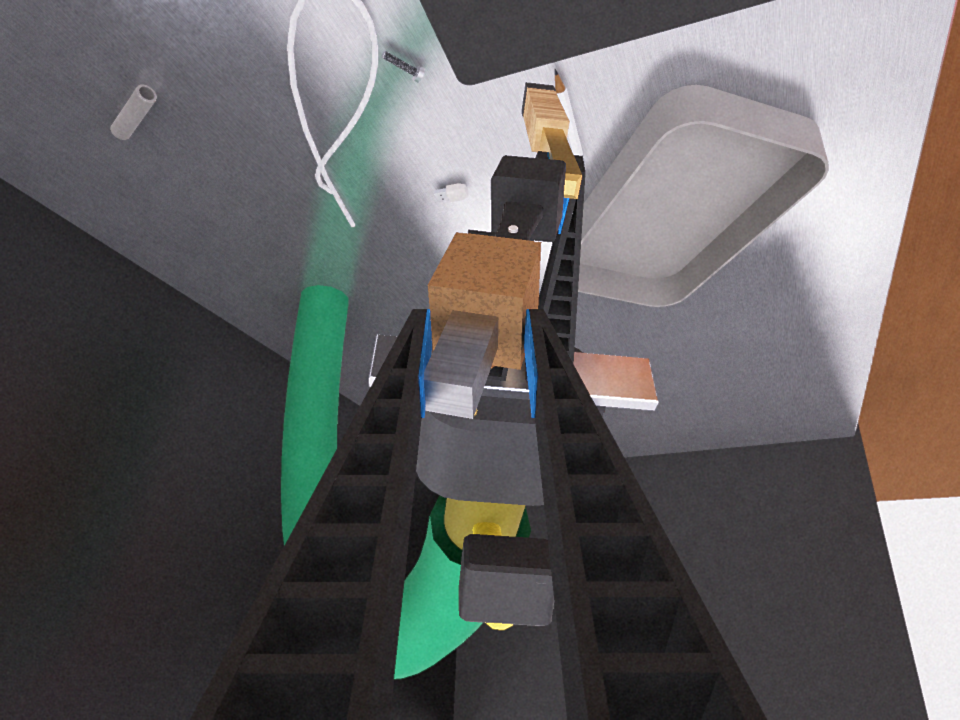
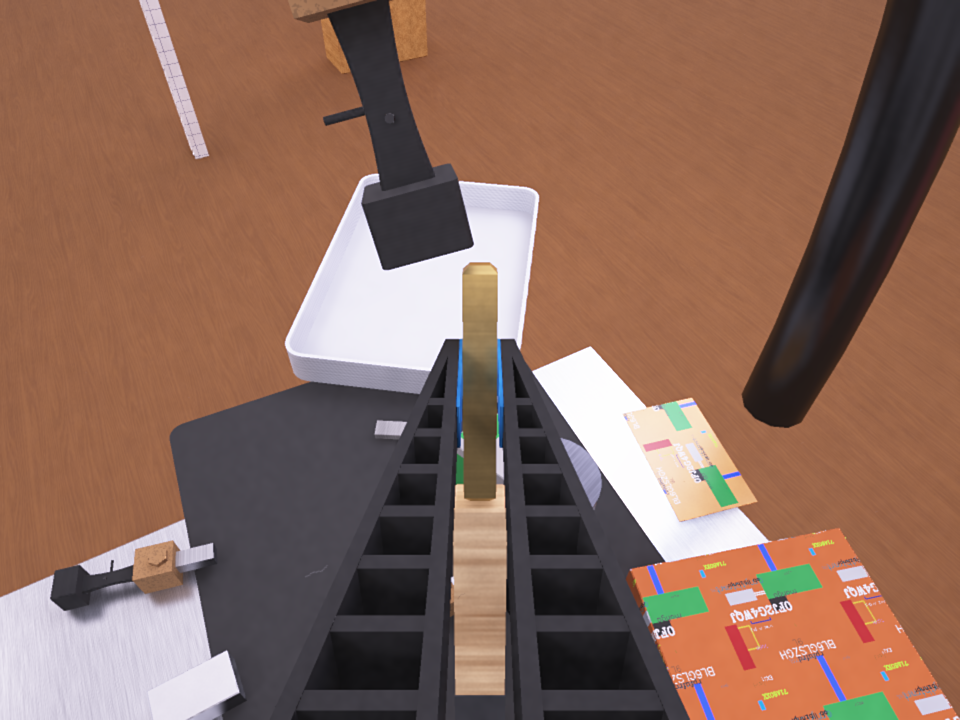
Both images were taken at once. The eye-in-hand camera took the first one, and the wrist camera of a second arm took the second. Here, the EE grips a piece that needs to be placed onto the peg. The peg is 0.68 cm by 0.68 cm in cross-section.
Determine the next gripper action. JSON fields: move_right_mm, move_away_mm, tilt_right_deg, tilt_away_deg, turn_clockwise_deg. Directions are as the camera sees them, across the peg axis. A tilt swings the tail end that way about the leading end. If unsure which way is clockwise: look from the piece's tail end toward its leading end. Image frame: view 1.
{"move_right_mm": 9.1, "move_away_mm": 4.3, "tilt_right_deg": 16, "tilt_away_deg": -3, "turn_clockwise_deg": 6}
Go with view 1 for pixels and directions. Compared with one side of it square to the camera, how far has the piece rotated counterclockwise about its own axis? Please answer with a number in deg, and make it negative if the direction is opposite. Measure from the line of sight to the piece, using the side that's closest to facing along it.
+18
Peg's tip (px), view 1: [568, 187]
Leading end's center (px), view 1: [532, 187]
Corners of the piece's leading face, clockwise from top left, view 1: [501, 154], [566, 160], [562, 219], [501, 212]
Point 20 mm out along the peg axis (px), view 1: [577, 215]
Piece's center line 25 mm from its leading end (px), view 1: [513, 235]
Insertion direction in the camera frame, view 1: [0.00, -0.56, 0.83]
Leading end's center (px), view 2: [426, 246]
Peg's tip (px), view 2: [480, 263]
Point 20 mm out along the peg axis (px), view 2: [480, 153]
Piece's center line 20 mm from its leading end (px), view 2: [396, 139]
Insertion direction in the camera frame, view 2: [0.00, 0.95, 0.31]
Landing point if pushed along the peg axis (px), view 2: [427, 263]
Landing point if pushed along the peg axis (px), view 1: [531, 183]
